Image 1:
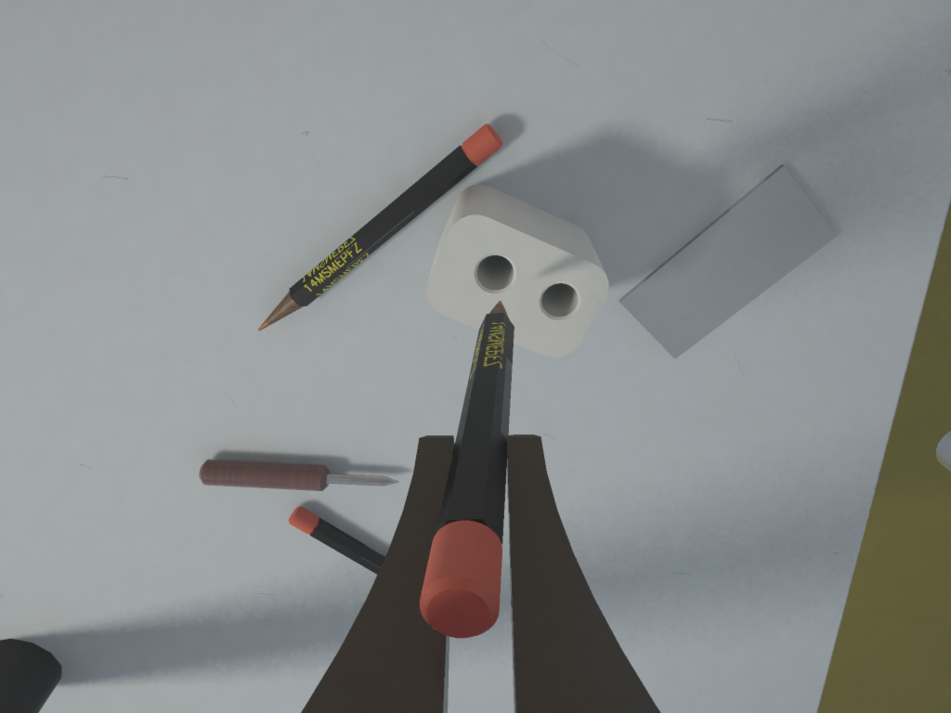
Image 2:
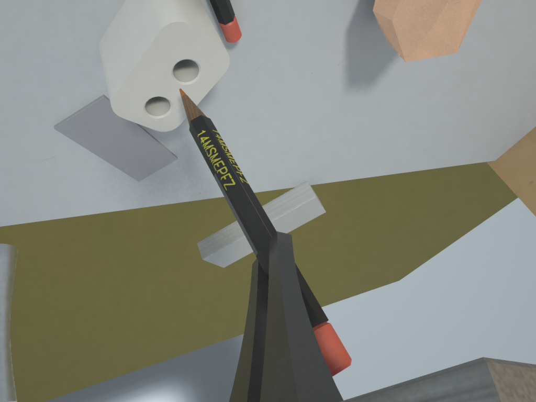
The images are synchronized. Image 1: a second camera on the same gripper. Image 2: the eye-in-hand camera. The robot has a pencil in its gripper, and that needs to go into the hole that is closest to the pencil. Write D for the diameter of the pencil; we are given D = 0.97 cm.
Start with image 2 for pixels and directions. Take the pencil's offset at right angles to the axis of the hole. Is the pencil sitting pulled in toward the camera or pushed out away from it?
Pulled in toward the camera, 1 mm.

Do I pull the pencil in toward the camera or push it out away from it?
Push it out away from the camera, 1 mm.
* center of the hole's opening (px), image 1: x=495, y=273
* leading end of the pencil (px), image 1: x=500, y=302
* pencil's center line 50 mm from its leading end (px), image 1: x=491, y=367
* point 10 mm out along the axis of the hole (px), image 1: x=495, y=285
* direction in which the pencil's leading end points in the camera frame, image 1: [0.07, -0.37, 0.92]
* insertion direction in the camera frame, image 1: [0.02, -0.46, 0.89]
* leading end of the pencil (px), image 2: x=180, y=89
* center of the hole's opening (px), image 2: x=186, y=72
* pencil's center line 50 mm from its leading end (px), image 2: x=226, y=172
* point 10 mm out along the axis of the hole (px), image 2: x=192, y=86
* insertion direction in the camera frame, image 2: [-0.37, -0.79, 0.48]
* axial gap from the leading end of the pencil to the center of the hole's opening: 11 mm
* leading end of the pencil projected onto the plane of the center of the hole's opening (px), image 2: x=174, y=73
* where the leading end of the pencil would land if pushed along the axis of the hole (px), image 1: x=499, y=289

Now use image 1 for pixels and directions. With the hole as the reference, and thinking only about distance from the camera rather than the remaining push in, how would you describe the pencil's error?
Further from the camera than the target

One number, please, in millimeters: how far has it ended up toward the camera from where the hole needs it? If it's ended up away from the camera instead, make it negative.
-5 mm

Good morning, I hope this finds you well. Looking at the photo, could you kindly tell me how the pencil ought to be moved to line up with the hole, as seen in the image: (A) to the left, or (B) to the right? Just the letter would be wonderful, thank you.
A
